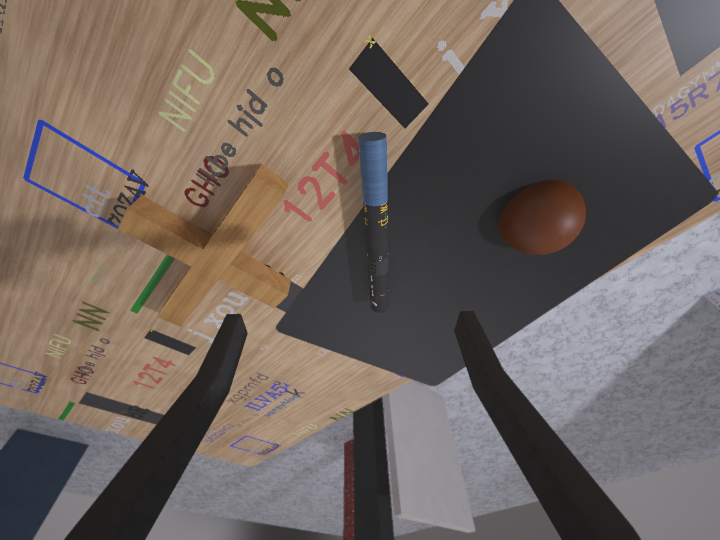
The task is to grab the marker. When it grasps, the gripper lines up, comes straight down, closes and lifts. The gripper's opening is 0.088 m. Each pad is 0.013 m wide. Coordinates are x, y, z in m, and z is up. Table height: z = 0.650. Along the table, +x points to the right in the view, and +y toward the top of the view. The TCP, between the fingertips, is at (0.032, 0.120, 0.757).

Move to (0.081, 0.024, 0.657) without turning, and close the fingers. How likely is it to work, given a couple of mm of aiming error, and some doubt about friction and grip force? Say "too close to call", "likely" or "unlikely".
too close to call

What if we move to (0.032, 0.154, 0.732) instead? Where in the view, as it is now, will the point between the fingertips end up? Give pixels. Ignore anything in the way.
(349, 218)

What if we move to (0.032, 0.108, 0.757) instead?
(352, 339)

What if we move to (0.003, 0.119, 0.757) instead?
(281, 325)

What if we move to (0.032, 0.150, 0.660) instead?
(349, 161)
